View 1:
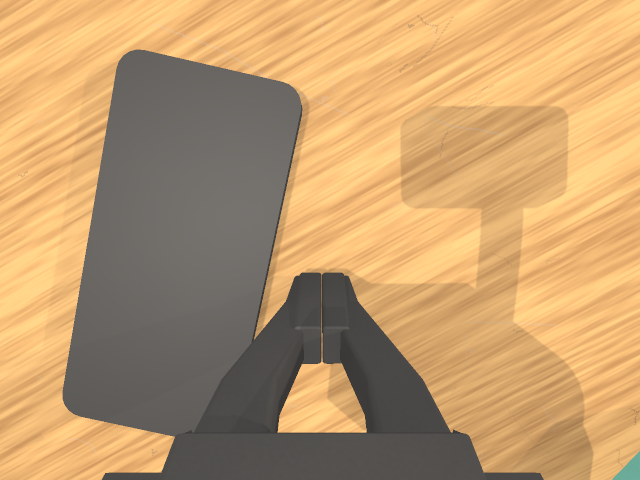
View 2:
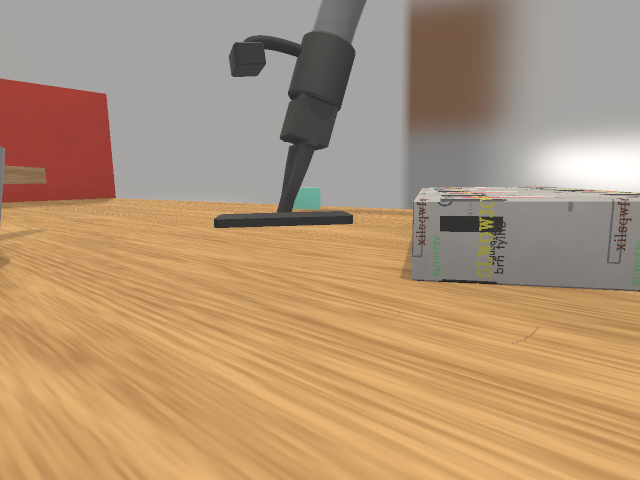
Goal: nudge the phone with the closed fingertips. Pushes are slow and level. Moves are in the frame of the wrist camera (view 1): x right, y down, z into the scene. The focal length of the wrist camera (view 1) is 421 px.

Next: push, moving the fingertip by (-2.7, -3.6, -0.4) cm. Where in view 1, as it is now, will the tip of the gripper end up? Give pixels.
(250, 192)

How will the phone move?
It slides, and turns counterclockwise by about 20° (seen from above).
